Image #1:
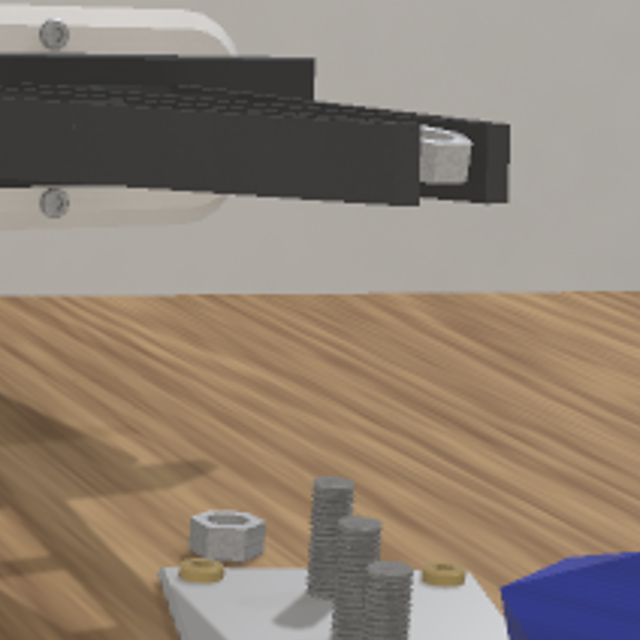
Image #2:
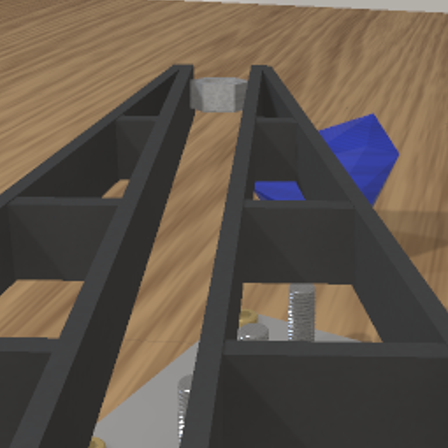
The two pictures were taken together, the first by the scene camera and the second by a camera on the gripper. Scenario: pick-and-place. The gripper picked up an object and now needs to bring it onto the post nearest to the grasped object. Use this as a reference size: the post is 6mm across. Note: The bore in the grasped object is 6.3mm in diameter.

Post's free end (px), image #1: [360, 521]
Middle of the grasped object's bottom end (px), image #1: [424, 174]
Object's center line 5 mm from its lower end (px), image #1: [430, 135]
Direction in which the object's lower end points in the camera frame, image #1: [-0.14, 0.94, 0.31]
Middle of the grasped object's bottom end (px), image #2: [219, 108]
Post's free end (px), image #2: [254, 329]
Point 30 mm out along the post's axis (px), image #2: [254, 184]
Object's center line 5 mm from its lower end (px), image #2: [219, 81]
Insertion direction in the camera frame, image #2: [-0.01, 0.97, 0.26]
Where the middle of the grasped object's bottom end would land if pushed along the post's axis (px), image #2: [221, 328]
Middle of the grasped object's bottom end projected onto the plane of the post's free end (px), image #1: [400, 517]
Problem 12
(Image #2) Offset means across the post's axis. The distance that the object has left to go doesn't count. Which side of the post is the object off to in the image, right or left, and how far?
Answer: Left, 6.3 mm
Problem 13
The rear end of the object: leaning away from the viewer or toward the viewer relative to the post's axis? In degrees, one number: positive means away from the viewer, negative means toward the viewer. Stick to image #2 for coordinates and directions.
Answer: 6.0
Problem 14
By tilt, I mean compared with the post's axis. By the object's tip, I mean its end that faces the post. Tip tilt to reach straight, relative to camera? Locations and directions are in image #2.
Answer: 6.0° away from the camera.
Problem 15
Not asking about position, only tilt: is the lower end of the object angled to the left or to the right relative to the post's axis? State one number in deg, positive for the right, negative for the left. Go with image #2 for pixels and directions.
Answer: -0.6
